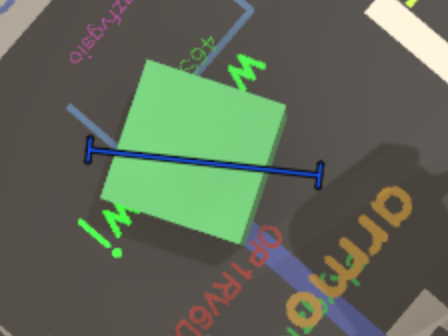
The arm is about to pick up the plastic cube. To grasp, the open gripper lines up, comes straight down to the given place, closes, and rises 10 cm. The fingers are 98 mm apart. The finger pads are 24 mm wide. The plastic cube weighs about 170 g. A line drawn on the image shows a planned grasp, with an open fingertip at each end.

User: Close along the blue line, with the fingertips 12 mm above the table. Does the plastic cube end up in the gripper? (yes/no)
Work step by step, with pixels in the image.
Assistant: Open fingertips: (89, 149) and (319, 175)
Way in: clear.
The fingers overlap it by 45 mm from their tips.
Width at the pads: 62 mm
Once gripped, the pads press on it about 10° from head-on.
Weight: about 170 g
Center of mass: (198, 156), 1 mm horizontally from the middle of where it's gripped
The pads can hold that.
Answer: yes
